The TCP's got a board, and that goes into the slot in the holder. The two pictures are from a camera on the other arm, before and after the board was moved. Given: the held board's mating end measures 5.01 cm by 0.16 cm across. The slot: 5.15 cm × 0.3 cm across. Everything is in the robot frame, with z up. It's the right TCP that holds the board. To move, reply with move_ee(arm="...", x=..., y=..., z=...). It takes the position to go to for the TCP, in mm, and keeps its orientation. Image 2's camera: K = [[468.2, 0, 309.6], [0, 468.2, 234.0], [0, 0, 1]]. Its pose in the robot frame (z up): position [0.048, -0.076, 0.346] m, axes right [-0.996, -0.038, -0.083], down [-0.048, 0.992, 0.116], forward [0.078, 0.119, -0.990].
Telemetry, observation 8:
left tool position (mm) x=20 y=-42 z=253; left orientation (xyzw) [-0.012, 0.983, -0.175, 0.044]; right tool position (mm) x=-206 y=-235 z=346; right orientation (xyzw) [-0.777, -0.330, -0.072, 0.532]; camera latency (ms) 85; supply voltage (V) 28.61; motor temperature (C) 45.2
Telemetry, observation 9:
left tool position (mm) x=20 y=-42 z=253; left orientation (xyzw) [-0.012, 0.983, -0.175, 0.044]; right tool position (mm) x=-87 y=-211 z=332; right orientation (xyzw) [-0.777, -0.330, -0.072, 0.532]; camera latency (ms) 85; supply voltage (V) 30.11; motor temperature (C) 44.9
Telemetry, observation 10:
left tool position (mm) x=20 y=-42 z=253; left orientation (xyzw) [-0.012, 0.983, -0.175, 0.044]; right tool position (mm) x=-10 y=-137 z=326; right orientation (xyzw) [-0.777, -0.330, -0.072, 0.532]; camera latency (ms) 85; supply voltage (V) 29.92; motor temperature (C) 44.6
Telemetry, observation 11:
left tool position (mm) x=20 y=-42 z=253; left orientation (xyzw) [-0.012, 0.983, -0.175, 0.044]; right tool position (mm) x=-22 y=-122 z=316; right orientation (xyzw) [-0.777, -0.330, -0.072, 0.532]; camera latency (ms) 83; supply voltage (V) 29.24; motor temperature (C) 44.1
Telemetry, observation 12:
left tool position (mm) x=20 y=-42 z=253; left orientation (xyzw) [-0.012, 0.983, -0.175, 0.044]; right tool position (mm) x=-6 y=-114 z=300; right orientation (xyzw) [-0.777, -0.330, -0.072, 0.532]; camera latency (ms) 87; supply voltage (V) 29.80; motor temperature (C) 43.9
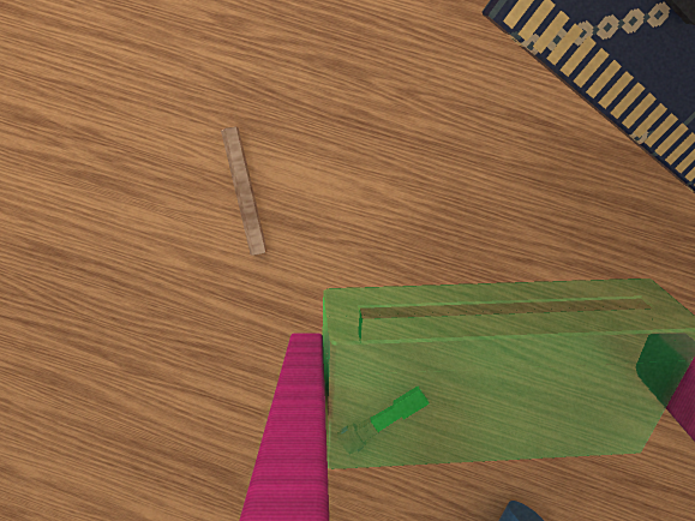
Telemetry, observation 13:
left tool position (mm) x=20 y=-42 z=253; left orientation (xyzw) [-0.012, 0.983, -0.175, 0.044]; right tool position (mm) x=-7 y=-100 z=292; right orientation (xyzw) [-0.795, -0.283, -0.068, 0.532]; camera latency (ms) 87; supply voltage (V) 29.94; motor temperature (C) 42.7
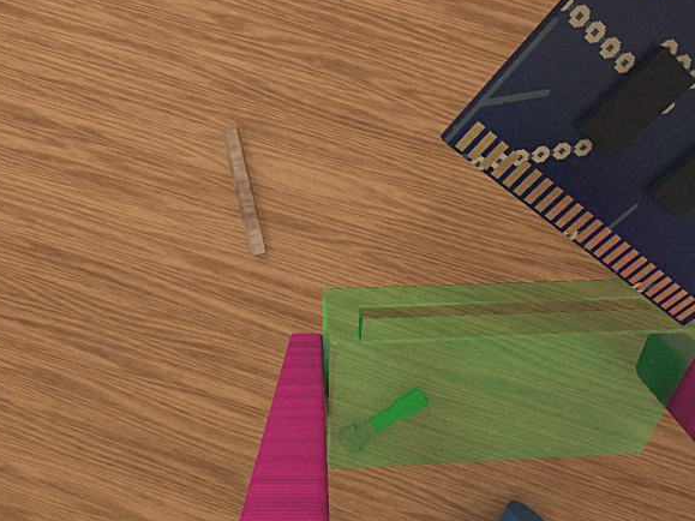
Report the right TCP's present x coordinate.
-7
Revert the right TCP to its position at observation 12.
move_ee(arm="right", x=-6, y=-114, z=300)
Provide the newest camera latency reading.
87 ms
